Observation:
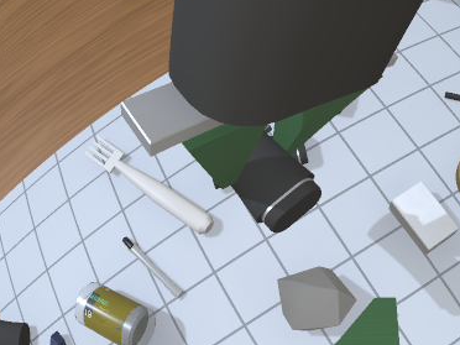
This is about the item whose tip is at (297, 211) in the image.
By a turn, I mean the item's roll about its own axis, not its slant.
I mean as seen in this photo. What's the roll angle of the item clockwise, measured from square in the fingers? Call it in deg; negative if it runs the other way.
-25

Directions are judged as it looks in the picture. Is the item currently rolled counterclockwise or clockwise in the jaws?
Counterclockwise

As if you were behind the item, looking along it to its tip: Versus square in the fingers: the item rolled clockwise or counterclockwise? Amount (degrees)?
25 degrees clockwise
